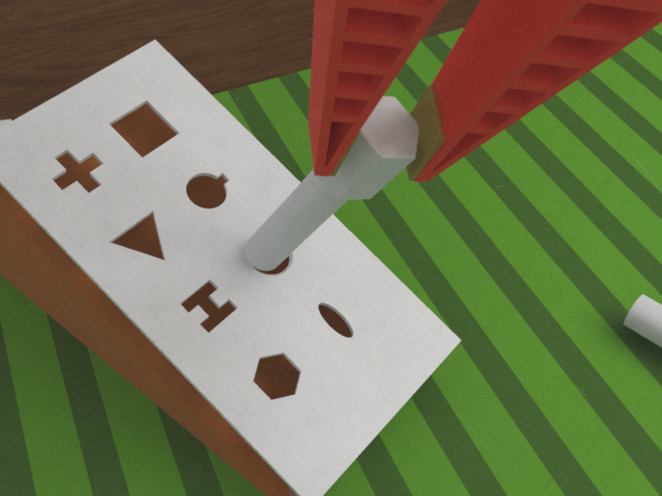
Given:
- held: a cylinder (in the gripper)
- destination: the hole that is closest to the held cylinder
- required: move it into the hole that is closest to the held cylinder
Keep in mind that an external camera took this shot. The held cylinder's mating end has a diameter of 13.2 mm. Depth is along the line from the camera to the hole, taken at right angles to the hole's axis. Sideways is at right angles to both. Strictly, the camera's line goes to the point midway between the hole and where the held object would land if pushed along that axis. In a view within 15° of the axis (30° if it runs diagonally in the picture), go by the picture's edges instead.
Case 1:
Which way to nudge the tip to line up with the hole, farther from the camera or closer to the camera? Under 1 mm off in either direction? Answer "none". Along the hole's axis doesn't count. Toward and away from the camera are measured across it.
farther

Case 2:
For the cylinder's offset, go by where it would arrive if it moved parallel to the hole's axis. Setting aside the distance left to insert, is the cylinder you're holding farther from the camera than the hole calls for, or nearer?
Nearer

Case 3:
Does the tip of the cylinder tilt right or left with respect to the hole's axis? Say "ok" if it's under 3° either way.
left

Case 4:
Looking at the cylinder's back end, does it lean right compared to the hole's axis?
yes

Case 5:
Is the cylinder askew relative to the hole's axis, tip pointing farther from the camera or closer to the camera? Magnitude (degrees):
closer, 5°

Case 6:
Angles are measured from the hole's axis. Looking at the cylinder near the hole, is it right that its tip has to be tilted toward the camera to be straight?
No

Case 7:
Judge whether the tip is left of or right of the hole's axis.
left

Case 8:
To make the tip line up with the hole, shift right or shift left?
right
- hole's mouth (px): (270, 254)
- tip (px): (263, 252)
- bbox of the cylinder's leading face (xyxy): [244, 234, 280, 270]
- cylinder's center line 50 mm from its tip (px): (333, 181)
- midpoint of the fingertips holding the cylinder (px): (368, 152)
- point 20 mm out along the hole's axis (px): (284, 227)
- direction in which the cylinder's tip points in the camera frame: [-0.47, 0.41, 0.78]
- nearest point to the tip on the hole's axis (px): (271, 252)
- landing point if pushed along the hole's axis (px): (262, 254)
